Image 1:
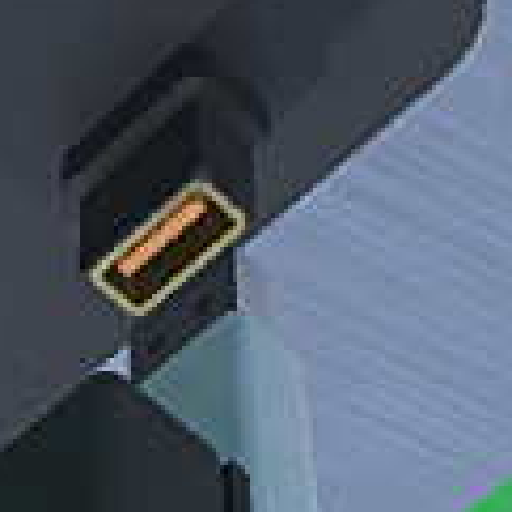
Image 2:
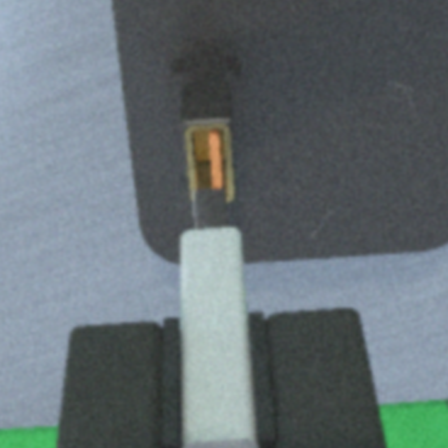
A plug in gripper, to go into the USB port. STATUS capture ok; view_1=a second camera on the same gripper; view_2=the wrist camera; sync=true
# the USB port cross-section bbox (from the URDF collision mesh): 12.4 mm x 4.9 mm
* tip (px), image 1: (197, 301)
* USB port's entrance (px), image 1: (168, 249)
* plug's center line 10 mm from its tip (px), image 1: (201, 373)
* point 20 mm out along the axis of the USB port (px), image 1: (171, 384)
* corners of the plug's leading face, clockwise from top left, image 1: (126, 329), (231, 240), (269, 274), (165, 360)
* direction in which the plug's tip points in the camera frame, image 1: [-0.04, -0.61, 0.79]
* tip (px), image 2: (212, 222)
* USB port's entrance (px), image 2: (209, 164)
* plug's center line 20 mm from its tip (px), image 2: (215, 307)
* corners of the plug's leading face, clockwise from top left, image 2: (193, 189), (225, 186), (230, 255), (199, 257)
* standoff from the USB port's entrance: 11 mm
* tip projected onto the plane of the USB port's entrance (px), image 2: (210, 181)
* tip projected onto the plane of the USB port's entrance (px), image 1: (194, 228)

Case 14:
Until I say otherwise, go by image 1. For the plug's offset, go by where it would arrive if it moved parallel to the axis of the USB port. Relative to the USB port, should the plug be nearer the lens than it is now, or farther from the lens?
Farther

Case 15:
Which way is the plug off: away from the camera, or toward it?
toward

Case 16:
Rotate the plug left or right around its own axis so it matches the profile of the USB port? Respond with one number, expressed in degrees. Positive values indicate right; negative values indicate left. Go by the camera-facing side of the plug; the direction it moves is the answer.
0.0

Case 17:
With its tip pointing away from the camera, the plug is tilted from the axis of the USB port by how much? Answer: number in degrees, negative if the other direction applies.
0.0

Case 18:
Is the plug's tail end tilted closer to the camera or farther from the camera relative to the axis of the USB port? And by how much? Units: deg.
0.0 deg

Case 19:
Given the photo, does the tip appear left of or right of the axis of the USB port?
right

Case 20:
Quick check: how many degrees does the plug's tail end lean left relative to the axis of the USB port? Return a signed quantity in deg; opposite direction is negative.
0.0
